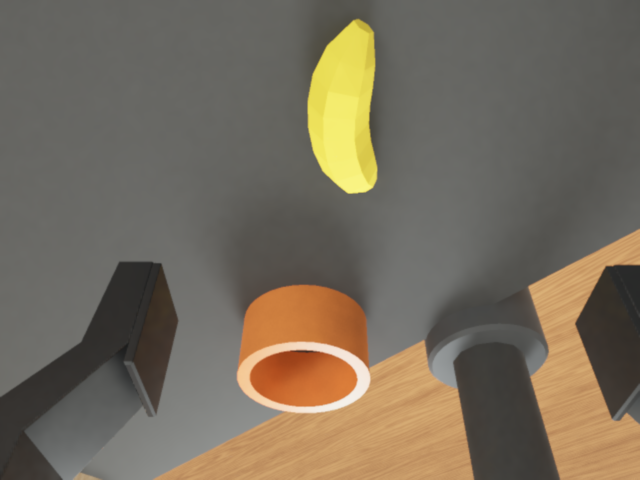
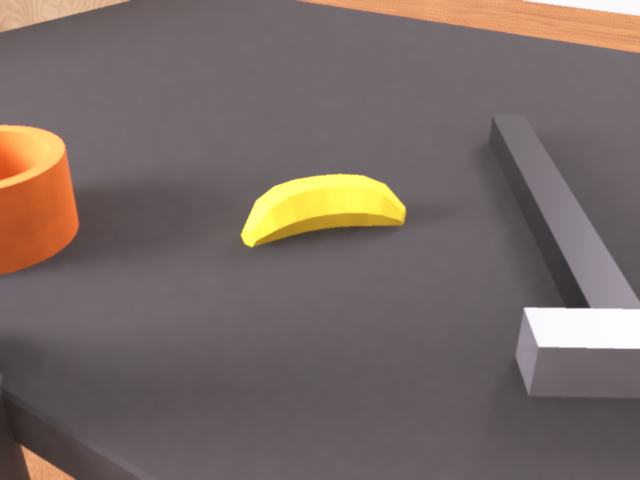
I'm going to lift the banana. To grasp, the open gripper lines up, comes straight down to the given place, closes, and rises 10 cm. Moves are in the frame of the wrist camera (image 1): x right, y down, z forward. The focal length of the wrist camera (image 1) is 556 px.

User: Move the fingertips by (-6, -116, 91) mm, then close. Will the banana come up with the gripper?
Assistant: No.
